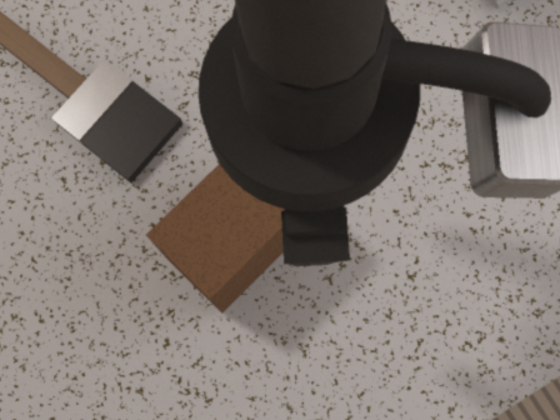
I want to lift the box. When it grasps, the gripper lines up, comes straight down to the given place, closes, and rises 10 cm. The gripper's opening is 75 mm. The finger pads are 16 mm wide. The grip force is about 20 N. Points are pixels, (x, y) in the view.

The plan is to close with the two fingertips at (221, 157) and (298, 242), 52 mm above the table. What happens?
It's held firmly, and lifts cleanly.
